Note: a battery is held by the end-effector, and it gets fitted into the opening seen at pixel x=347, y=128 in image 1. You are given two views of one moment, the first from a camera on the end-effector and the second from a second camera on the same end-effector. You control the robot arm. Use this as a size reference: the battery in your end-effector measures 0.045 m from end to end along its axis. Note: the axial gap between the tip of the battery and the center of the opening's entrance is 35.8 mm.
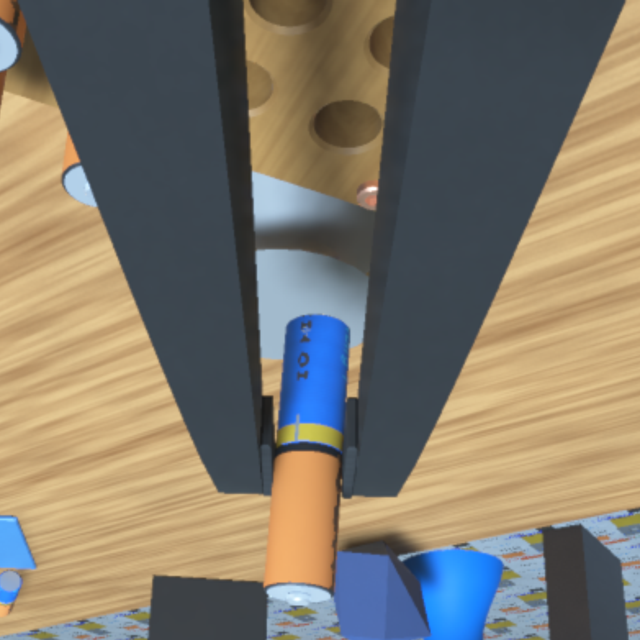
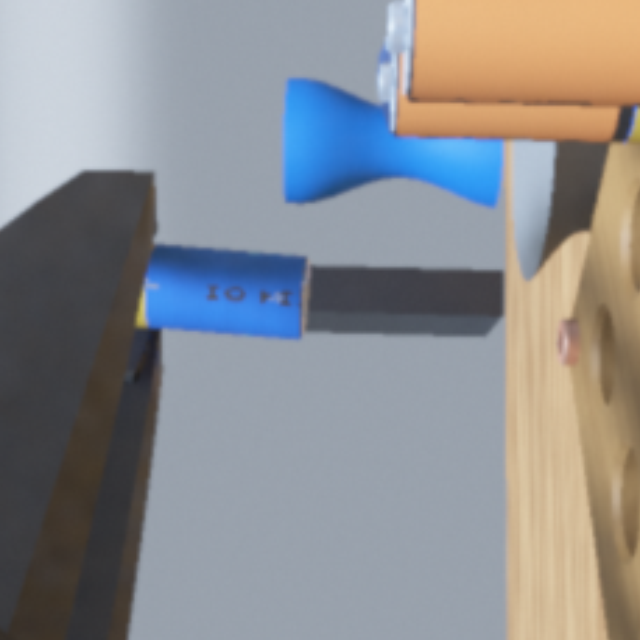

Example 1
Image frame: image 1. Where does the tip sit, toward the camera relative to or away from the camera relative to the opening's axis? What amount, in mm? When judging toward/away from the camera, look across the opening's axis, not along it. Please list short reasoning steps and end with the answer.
Image 1: tip at (318, 328), opening at (347, 128)
Image 2: tip at (306, 298), opening at (602, 358)
Let g be the gap along the axis, d the offset away from image 1's camera, and s the offset to the right in image 1
s ≈ -4.4 mm
In image 1 it looks 30.7 mm out along the axis: 0.75 g + 0.66 d + 0.01 s = 30.7
In image 2 it looks 35.7 mm out along the axis: 0.98 g + 0.19 d + 0.09 s = 35.7
Solving: g = 35.7 mm, d = 6.1 mm
Final answer: 6.1 mm away
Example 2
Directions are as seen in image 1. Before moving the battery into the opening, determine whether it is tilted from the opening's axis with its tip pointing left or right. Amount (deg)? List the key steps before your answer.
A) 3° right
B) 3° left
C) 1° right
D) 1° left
Tip at (318, 328)
30 mm back along its center line: (305, 504)
If it were straight, that would be at (314, 501)
The difference has a component of 9.3 px left
At about 6.63 px/mm, that's 9.3 / 6.63 = 1.4 mm
Its back end leans asin(1.4 / 30) = 3° that way, so its tip points right
Final answer: A
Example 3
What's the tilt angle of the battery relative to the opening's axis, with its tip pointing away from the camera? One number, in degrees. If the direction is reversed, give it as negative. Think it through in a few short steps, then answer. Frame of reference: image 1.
Tip at (318, 328)
30 mm back along its center line: (305, 504)
If it were straight, that would be at (314, 501)
The difference has a component of 2.9 px away from the camera
At about 2.45 px/mm, that's 2.9 / 2.45 = 1.2 mm
Its back end leans asin(1.2 / 30) = 2° that way, so its tip points toward the camera
Final answer: -2
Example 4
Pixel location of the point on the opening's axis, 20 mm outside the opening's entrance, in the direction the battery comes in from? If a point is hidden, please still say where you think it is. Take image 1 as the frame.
(346, 226)
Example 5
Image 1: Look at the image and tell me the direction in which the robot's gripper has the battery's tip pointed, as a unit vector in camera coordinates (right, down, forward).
[0.06, -0.93, 0.36]
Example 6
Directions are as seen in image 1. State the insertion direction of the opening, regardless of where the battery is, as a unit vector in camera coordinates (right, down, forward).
[0.01, -0.92, 0.40]
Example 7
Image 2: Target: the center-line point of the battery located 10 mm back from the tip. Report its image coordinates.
(225, 291)
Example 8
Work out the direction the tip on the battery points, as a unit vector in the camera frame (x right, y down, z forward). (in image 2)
[1.00, 0.08, -0.04]
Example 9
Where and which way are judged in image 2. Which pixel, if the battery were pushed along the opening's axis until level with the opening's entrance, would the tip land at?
(596, 306)
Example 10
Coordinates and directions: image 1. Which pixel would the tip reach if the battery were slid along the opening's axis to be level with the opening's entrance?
(322, 151)
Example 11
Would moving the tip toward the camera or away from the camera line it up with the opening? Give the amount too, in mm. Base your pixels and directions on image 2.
3.7 mm toward
